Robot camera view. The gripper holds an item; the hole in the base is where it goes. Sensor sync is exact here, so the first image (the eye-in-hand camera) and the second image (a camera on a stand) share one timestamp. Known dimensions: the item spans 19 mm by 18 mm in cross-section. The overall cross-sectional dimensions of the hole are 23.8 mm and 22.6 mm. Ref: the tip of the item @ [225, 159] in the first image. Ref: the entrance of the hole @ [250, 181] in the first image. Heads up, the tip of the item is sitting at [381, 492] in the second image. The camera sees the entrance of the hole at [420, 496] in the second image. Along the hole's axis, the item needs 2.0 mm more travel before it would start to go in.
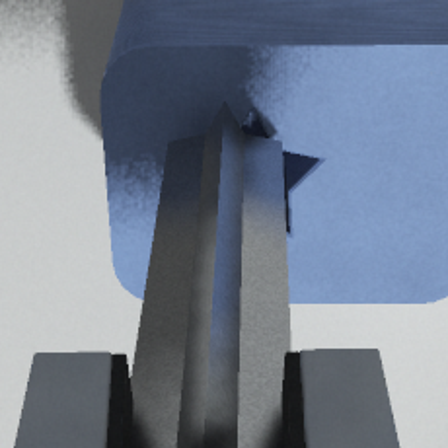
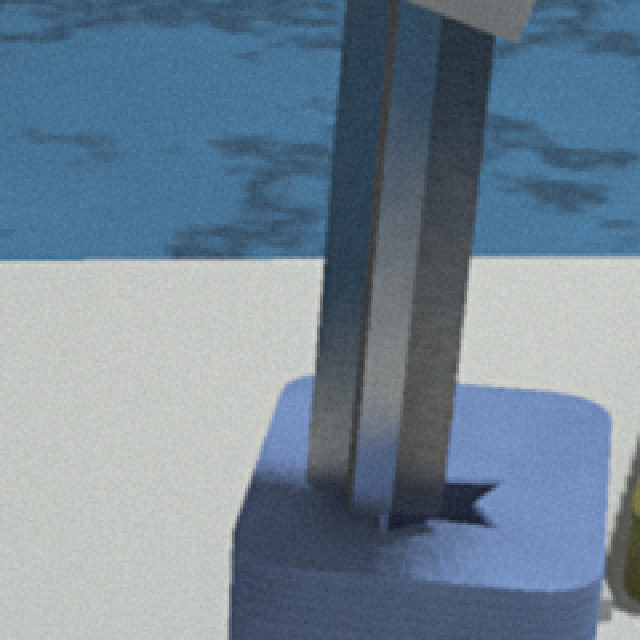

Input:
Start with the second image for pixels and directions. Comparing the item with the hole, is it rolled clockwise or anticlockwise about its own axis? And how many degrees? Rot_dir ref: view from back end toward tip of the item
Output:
anticlockwise, 1°
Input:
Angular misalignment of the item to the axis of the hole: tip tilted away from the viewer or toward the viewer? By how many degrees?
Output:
away, 2°
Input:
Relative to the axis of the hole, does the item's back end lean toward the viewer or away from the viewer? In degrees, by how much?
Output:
toward, 2°
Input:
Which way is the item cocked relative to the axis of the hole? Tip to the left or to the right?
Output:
left
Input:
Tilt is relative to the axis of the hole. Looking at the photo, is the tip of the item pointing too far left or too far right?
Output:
It's pointing too far left.
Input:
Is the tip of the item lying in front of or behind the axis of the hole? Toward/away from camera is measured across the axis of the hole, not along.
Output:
in front
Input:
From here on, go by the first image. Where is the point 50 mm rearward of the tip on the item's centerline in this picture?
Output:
[215, 328]
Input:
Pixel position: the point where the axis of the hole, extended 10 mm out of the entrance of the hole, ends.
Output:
[252, 207]
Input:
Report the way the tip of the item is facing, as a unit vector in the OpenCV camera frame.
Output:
[0.04, -0.68, 0.73]
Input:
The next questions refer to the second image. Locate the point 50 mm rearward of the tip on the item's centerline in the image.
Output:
[418, 118]
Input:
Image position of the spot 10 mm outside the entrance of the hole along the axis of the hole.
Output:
[425, 425]
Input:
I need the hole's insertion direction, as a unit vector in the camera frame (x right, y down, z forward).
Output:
[-0.05, 0.88, 0.47]
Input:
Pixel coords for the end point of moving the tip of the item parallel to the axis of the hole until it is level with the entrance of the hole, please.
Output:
[380, 506]
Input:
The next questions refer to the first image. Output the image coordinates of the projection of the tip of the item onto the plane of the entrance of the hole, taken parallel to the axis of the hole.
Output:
[225, 154]
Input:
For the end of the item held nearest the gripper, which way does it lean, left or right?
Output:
left
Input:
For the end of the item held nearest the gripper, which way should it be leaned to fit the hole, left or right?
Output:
right
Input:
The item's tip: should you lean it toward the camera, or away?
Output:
away
